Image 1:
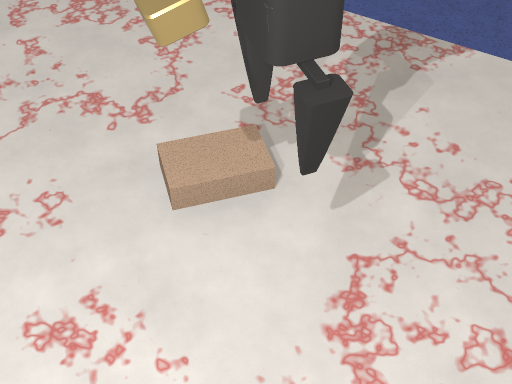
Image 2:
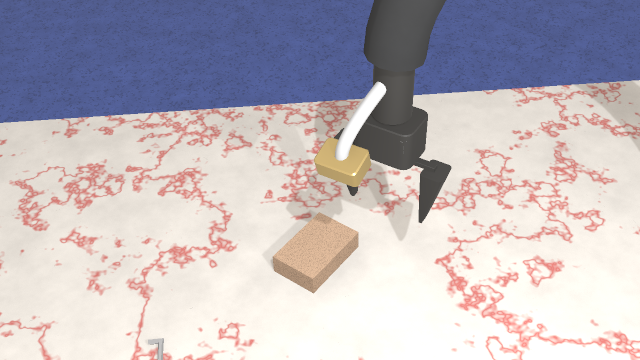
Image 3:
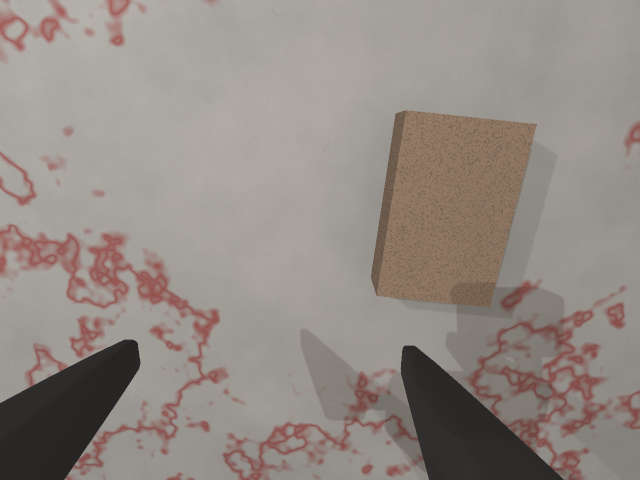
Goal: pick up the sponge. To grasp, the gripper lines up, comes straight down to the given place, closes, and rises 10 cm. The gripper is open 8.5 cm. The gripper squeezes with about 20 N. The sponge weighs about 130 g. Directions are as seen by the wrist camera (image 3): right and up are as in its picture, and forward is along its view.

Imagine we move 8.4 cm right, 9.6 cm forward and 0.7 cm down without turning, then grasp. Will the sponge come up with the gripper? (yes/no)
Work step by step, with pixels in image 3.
Open fingertips: [362, 314] and [507, 316]
Their height above the table: 1.4 cm
Way in: clear.
Between the pads: nothing. They close 0.7 cm to the side of it.
Answer: no

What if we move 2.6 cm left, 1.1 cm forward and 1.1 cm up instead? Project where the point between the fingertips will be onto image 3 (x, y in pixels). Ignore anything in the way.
[200, 314]

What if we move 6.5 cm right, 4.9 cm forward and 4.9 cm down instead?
[426, 428]

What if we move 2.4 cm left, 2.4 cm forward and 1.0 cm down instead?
[216, 361]

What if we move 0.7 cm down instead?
[269, 377]
